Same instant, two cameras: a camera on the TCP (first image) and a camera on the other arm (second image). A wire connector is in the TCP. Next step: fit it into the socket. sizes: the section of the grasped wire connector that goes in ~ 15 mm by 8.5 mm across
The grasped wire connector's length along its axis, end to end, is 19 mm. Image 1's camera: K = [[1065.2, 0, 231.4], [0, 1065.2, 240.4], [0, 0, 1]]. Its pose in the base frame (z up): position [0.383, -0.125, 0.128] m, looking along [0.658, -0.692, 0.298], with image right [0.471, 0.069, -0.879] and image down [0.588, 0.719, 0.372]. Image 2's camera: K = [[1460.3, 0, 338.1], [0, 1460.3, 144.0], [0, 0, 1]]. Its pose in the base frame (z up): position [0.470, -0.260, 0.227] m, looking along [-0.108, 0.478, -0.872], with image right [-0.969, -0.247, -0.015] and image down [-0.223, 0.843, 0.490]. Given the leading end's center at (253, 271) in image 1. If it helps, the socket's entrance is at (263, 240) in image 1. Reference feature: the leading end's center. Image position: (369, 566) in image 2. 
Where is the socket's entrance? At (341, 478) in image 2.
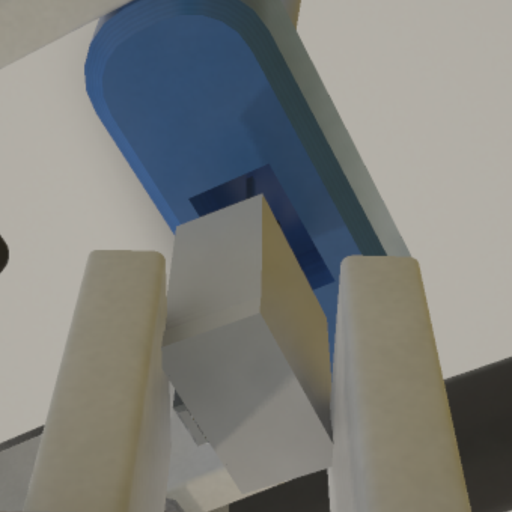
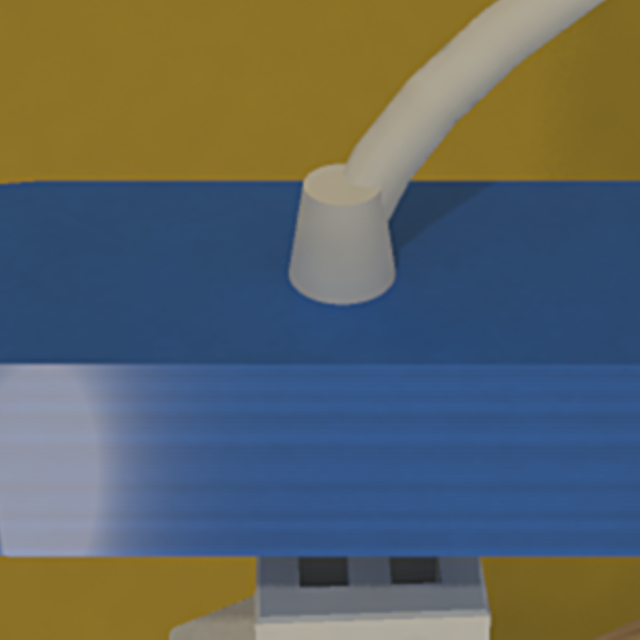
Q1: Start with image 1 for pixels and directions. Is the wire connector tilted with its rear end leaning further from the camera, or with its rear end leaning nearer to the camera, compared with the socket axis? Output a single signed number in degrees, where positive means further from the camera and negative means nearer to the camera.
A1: 0

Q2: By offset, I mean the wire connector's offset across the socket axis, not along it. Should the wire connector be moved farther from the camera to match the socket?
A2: Yes

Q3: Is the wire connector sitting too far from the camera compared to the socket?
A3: No

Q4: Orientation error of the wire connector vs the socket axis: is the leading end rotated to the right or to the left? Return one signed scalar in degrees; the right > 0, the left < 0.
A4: 0

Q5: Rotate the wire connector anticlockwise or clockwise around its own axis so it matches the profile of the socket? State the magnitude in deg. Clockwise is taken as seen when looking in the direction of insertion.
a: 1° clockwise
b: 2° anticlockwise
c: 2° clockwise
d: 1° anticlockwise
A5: b

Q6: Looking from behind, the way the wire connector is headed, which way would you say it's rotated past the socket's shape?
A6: Clockwise.

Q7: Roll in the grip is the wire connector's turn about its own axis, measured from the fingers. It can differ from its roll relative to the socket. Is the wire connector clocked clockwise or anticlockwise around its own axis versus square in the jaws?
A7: anticlockwise
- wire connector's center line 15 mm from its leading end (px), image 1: (251, 376)
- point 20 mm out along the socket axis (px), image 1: (262, 370)
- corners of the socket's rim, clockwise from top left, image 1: (188, 198), (268, 163), (335, 281), (258, 311)
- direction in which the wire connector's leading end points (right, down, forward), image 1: [0.03, -0.54, 0.84]
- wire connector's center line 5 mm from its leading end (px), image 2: (368, 618)
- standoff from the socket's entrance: 7.7 mm
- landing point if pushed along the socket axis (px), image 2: (370, 479)
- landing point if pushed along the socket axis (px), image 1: (254, 227)
